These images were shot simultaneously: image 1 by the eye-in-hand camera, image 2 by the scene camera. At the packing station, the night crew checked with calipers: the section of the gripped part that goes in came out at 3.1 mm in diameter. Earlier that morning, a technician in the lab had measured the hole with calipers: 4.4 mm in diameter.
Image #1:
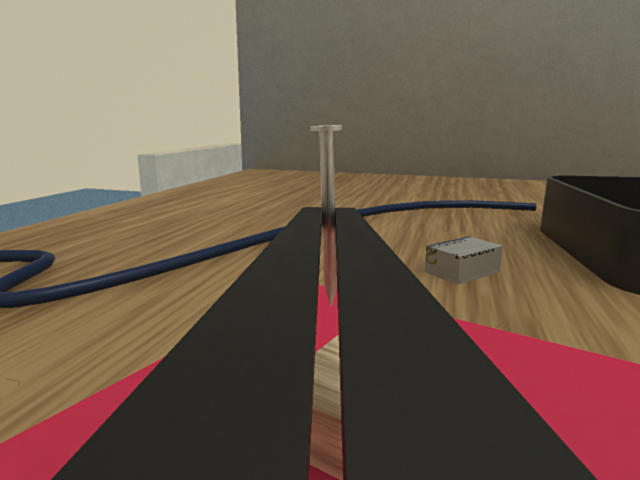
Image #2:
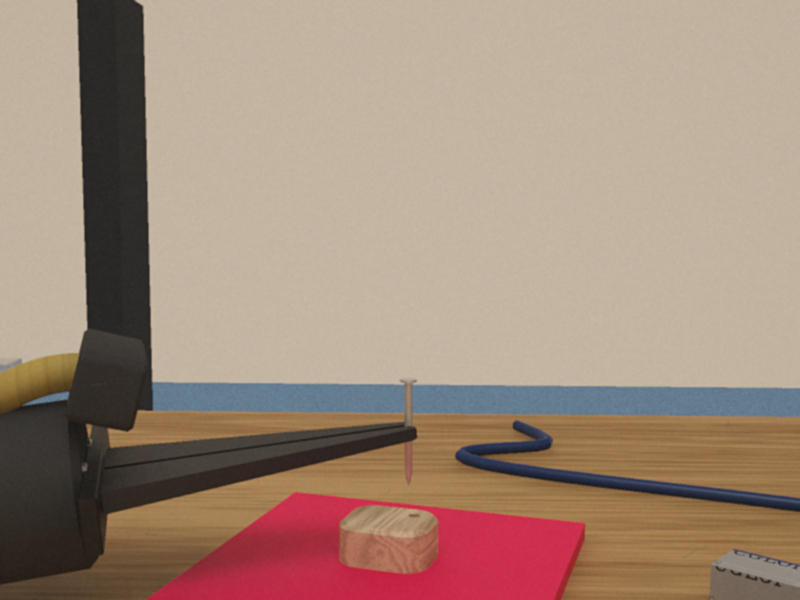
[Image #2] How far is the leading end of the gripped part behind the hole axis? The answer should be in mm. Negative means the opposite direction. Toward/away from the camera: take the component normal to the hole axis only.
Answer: 8.1
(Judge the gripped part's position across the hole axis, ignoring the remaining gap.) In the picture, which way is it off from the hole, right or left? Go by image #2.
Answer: left
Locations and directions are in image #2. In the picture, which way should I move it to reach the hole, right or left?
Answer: right
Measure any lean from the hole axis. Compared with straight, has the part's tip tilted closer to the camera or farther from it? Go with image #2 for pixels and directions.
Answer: Closer to the camera.
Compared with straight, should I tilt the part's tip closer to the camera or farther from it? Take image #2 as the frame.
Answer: Farther from the camera.
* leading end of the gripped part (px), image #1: (331, 305)
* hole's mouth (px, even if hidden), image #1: (364, 341)
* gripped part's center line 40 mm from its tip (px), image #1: (326, 138)
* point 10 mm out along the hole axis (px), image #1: (365, 304)
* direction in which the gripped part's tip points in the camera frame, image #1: [0.03, 0.97, 0.26]
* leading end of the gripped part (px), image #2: (408, 485)
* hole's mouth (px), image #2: (413, 515)
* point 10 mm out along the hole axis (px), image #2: (414, 490)
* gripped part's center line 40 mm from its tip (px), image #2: (408, 385)
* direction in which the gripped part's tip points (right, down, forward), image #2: [0.00, 1.00, 0.08]
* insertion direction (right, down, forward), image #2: [-0.01, 0.99, 0.12]
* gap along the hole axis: 9.7 mm
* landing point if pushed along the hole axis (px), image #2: (408, 508)
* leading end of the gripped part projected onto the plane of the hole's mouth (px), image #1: (330, 341)
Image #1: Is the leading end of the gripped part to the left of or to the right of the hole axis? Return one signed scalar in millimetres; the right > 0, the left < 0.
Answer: -8.4
